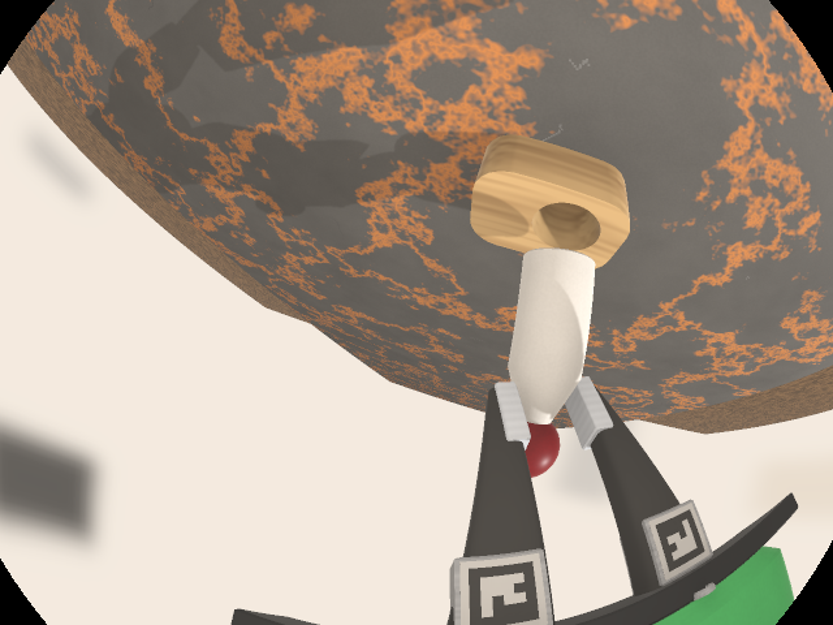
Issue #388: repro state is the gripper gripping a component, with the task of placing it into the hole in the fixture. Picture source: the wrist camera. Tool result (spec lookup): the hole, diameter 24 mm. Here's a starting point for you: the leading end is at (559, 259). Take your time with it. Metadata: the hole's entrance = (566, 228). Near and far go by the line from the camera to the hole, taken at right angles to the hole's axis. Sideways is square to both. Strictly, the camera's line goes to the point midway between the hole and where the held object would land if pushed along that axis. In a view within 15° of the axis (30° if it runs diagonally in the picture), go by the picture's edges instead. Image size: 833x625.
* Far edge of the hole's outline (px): (563, 250)
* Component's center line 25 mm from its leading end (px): (549, 341)
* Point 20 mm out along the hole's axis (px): (560, 278)
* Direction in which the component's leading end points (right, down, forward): [0.17, -0.99, 0.03]
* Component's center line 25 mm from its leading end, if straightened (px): (547, 335)
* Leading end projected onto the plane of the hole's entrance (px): (562, 224)
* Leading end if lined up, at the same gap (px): (562, 263)
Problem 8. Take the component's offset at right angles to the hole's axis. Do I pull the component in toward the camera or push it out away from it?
Push it out away from the camera, 1.6 mm.
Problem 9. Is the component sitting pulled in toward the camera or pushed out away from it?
Pulled in toward the camera, 1.6 mm.
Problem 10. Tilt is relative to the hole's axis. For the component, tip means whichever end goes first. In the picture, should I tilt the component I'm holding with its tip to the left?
No
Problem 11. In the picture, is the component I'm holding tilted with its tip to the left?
Yes
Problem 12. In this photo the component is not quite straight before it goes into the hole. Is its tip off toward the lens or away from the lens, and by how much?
Toward the lens, 19°
